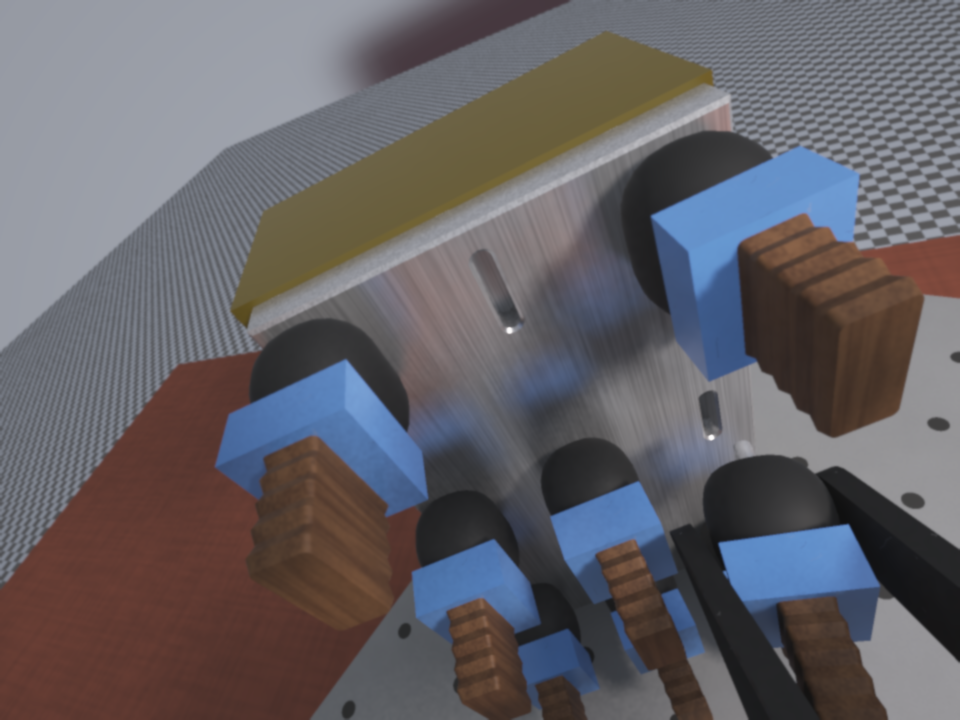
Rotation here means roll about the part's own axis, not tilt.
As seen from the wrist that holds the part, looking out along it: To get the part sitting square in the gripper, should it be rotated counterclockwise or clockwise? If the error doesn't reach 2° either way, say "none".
none
